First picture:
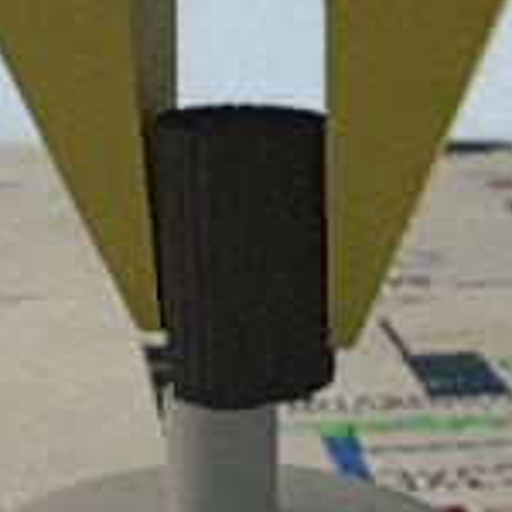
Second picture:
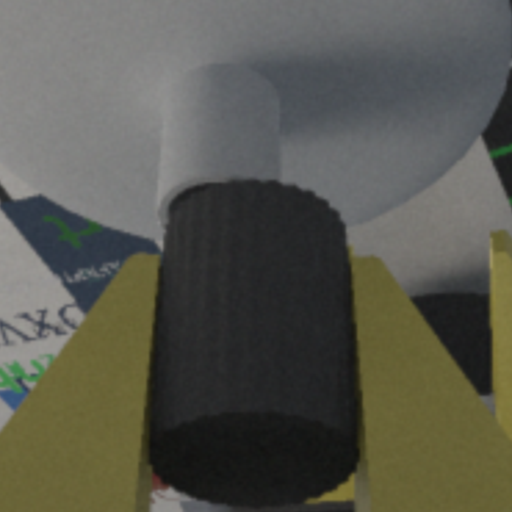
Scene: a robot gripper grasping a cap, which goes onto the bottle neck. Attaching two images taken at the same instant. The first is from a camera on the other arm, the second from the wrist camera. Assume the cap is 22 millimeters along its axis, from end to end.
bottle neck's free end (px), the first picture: [220, 390]
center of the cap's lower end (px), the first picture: [251, 373]
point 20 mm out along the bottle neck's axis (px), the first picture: [214, 170]
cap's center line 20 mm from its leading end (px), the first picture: [248, 148]
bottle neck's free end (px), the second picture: [218, 215]
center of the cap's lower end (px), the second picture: [255, 238]
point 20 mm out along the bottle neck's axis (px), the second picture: [211, 409]
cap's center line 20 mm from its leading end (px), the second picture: [253, 437]
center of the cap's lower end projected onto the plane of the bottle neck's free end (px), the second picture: [255, 219]
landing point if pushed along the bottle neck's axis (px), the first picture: [252, 395]
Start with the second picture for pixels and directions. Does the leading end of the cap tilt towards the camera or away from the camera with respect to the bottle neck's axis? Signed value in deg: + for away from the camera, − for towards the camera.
0
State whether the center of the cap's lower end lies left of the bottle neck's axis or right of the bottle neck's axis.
right
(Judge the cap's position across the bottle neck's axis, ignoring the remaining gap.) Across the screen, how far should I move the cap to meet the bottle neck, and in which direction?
3.2 mm to the left
